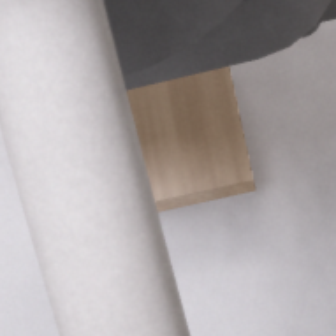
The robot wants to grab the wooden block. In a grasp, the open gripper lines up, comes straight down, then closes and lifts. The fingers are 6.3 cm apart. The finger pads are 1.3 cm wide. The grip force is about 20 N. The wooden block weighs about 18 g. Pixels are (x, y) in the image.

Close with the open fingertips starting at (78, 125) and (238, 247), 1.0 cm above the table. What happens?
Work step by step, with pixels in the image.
Way in: clear.
The fingers overlap it by 1.1 cm from their tips.
They meet a corner or a slope.
That's too steep for friction to hold.
Answer: It slips out as the fingers close.
